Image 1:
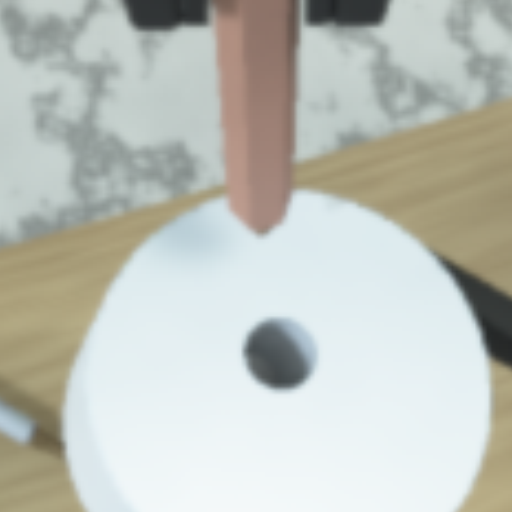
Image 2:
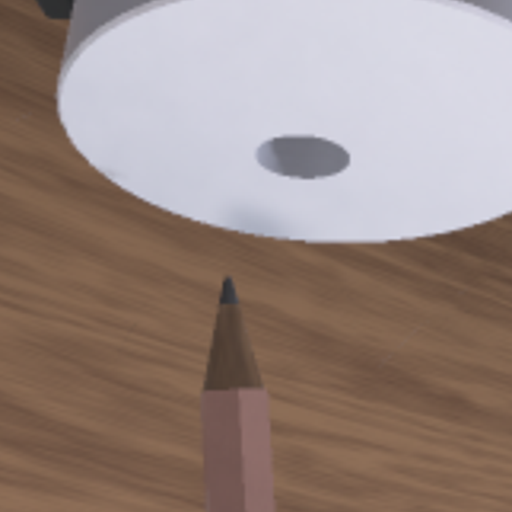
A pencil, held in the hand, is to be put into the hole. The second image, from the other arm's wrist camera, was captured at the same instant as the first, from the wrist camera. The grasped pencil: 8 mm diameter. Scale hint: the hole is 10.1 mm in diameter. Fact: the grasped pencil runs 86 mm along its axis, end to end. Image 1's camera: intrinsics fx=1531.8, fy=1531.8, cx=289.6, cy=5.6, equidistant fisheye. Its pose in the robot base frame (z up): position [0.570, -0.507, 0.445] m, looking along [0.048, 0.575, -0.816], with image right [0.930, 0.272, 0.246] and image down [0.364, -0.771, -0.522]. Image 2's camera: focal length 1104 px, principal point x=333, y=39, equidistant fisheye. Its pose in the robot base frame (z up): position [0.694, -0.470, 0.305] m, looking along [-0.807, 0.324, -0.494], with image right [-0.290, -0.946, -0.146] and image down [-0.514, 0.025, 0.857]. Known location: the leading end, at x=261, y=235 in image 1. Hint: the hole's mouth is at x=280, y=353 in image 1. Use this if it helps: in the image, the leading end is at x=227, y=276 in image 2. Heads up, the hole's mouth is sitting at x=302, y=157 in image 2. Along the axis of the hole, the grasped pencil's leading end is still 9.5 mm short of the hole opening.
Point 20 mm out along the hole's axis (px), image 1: x=318, y=317
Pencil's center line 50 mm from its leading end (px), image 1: x=258, y=74
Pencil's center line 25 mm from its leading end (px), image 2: x=239, y=502
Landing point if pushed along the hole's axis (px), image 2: x=234, y=199
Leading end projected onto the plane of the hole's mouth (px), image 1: x=246, y=255
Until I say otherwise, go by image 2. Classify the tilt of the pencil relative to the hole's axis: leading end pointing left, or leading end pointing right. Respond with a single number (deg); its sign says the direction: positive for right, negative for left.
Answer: -7
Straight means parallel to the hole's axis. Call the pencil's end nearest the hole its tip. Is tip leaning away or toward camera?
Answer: toward
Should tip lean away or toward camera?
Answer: away
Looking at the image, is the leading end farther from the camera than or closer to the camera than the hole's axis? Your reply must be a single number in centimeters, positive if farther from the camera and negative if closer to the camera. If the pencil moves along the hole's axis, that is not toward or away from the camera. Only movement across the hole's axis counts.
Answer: 1.2
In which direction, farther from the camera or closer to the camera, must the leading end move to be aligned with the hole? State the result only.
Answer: Closer
